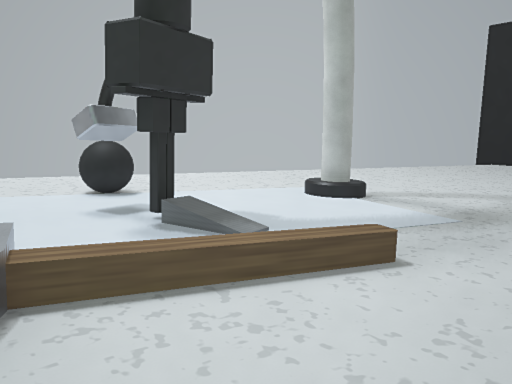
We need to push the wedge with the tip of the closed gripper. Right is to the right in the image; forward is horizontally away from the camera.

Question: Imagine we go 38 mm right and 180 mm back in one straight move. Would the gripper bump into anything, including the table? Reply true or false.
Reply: true
